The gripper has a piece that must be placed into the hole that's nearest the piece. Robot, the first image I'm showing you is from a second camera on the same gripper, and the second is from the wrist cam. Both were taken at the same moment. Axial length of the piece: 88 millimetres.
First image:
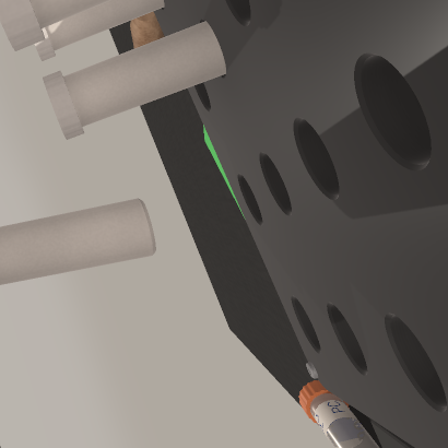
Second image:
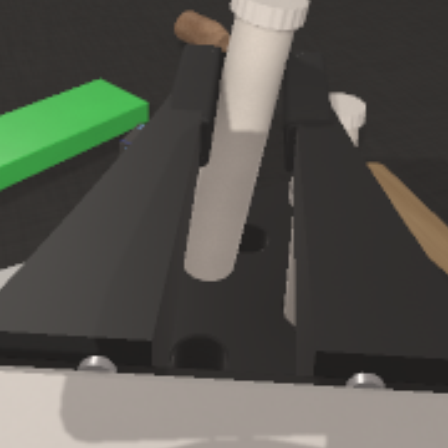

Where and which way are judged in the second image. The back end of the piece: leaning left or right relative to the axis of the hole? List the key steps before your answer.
Leading end at (206, 262)
50 mm back along its center line: (241, 117)
If it were straight, that would be at (215, 111)
The difference has a component of 26.2 px right
At about 3.51 px/mm, that's 26.2 / 3.51 = 7.5 mm
Its back end leans asin(7.5 / 50) = 9° that way, so its leading end points left
=> right
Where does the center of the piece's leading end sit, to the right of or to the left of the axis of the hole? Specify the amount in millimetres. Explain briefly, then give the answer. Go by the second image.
Leading end at (206, 262), hole at (199, 357)
Gap along the axis ≈ 35.7 mm
Pushed straight in, it lands at (200, 360)
Its miss has a component of 0.8 px right
Scale that way ≈ 3.18 px/mm
Offset = 0.8 / 3.18 = 0.3 mm
=> 0.3 mm right
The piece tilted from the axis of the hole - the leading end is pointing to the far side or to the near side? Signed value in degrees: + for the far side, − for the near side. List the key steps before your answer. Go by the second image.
If it were straight, the piece would be seen about 51° from end-on
It's seen about 49° from end-on
Its back end leans 51 - 49 = 2° to the near side, so its leading end points to the far side
=> 2
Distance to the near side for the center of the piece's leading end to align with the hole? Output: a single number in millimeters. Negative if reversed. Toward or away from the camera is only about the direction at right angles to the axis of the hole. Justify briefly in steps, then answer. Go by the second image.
The second image: leading end at (206, 262), hole at (199, 357)
The first image: leading end at (148, 226), hole at (275, 183)
Let g be the gap along the axis, d the offset away from the second image's camera, and s the offset to the right in the second image
s ≈ 0.2 mm
In the second image it looks 24.3 mm out along the axis: 0.7 g + 0.71 d = 24.3
In the first image it looks 34.6 mm out along the axis: 0.98 g + 0.19 d - 0.1 s = 34.6
Solving: g = 35.5 mm, d = -0.7 mm
=> -0.7
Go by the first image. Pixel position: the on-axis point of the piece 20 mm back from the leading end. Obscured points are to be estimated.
(78, 239)
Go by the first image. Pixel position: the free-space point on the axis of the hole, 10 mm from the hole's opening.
(238, 195)
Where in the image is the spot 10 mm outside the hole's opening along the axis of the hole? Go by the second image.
(201, 330)
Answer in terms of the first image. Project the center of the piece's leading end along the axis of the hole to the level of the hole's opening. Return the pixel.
(276, 184)
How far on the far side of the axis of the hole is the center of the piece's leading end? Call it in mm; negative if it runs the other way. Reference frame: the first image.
-1.1
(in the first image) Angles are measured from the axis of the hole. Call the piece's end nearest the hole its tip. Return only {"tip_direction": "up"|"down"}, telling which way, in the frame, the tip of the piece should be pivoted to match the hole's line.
{"tip_direction": "up"}
